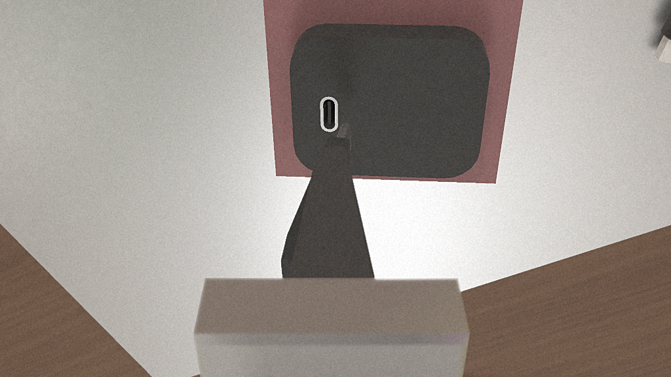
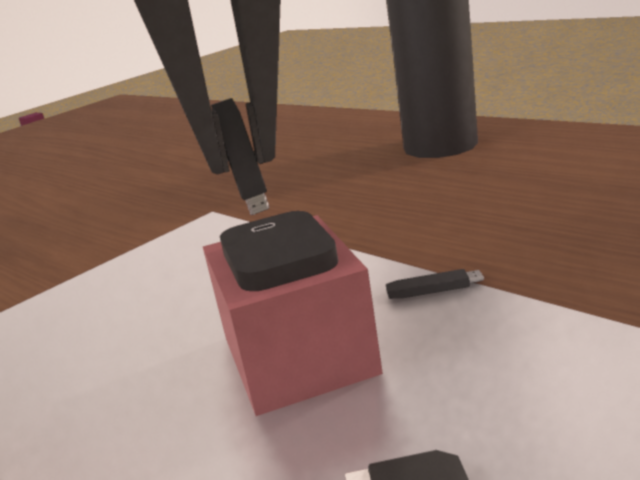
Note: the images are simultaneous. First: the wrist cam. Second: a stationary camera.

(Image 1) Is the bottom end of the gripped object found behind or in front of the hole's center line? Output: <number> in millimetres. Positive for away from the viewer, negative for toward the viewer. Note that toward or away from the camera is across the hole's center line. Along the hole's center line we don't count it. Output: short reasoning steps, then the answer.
Image 1: leading end at (346, 136), hole at (329, 114)
Image 2: leading end at (260, 211), hole at (263, 227)
Let g be the gap along the axis, d the offset away from image 1's camera, and s the offset to the right in image 1
s ≈ 5.0 mm
In image 1 it looks 4.5 mm out along the axis: 0.5 g + 0.86 d - 0.02 s = 4.5
In image 2 it looks 6.4 mm out along the axis: 0.92 g - 0.01 d - 0.38 s = 6.4
Solving: g = 9.0 mm, d = 0.1 mm
Final answer: 0.1
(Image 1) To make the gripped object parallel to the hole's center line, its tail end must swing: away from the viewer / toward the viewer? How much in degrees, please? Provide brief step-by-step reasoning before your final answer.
If it were straight, the gripped object would be seen about 32° from end-on
It's seen about 40° from end-on
Its tail end leans 40 - 32 = 8° away from the viewer, so its leading end points toward the viewer
Final answer: 8° toward
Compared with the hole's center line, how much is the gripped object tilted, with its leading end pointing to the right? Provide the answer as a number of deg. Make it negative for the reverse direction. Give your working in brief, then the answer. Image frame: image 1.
Leading end at (346, 136)
10 mm back along its center line: (336, 161)
If it were straight, that would be at (343, 158)
The difference has a component of 6.7 px to the left
At about 4.29 px/mm, that's 6.7 / 4.29 = 1.6 mm
Its tail end leans asin(1.6 / 10) = 9° that way, so its leading end points to the right
Final answer: 9
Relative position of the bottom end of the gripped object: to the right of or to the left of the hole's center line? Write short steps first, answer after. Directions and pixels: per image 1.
Leading end at (346, 136), hole at (329, 114)
Gap along the axis ≈ 9.0 mm
Pushed straight in, it lands at (348, 117)
Its miss has a component of 19.7 px to the right
Scale that way ≈ 3.93 px/mm
Offset = 19.7 / 3.93 = 5.0 mm
Final answer: right
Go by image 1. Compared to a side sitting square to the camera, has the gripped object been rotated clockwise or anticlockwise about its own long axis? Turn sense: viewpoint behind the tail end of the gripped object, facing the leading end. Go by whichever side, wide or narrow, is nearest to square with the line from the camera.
anticlockwise
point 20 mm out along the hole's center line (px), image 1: (322, 157)
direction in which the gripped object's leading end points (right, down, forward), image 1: [0.24, -0.65, 0.72]
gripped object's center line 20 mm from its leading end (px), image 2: (243, 165)
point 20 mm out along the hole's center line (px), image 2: (254, 182)
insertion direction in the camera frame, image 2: [0.15, 0.89, 0.42]
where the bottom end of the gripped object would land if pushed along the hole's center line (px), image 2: (264, 231)
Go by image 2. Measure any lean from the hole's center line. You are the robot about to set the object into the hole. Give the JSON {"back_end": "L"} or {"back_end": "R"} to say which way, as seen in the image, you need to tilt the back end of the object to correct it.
{"back_end": "R"}
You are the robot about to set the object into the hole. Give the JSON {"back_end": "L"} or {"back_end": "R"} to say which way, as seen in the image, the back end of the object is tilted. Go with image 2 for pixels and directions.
{"back_end": "L"}
